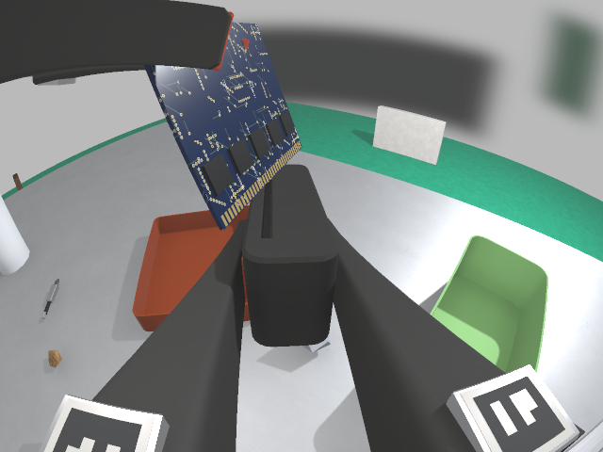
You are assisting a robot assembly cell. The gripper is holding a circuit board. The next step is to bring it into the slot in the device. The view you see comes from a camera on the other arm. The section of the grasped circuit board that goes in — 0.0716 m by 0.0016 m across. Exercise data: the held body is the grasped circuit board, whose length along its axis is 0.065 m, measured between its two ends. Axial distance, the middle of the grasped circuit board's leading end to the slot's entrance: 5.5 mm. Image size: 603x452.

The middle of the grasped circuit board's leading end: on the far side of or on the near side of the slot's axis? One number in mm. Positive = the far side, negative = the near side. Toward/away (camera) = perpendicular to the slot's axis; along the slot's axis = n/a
0

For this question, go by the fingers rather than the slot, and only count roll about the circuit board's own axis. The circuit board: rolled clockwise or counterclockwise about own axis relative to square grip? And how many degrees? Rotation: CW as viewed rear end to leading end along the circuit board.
clockwise, 25.5°

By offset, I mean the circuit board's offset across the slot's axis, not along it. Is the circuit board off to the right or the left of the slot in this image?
The right

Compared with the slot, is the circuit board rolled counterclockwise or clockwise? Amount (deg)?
clockwise, 25.5°

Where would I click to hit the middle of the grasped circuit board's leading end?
(270, 178)

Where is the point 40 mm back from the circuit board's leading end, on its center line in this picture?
(232, 82)

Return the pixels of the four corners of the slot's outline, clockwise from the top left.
(266, 166), (271, 166), (270, 236), (260, 236)

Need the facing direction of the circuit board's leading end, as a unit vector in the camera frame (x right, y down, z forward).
[0.32, 0.82, 0.46]

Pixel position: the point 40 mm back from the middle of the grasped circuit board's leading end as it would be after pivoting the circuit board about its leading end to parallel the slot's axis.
(270, 74)

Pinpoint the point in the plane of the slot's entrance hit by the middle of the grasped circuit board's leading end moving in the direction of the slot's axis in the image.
(271, 191)
